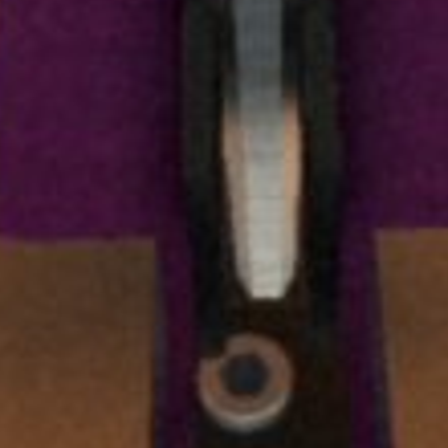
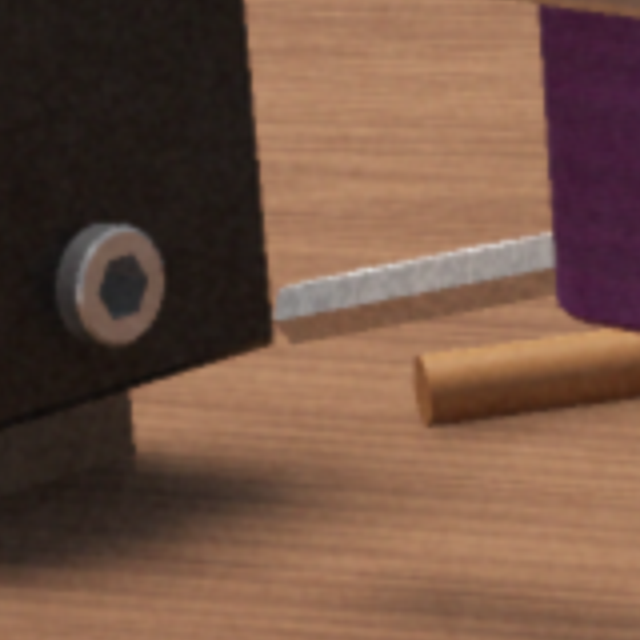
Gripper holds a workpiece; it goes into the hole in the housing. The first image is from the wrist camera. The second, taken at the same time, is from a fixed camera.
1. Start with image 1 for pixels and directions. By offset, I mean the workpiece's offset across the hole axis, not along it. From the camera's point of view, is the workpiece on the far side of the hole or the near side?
The near side
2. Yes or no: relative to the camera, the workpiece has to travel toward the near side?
No
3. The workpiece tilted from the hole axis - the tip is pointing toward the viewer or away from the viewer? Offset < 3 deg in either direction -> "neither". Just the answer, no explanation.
away
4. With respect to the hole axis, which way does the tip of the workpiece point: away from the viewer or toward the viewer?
away
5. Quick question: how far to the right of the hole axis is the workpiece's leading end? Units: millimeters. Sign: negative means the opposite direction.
3
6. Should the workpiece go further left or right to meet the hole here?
left
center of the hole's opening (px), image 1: (244, 375)
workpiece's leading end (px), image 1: (266, 274)
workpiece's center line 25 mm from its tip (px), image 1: (263, 196)
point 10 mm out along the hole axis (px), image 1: (242, 334)
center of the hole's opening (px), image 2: (123, 286)
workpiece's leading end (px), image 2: (293, 314)
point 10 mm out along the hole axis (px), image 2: (202, 298)
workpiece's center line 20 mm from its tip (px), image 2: (454, 283)
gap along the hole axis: 24 mm
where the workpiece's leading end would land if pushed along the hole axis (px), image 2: (100, 285)
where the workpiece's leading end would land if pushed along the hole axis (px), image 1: (269, 380)
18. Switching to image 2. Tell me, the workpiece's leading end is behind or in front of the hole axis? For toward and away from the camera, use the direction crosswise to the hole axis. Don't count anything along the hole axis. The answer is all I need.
in front
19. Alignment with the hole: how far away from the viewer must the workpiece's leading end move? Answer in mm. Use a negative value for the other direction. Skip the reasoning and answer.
3
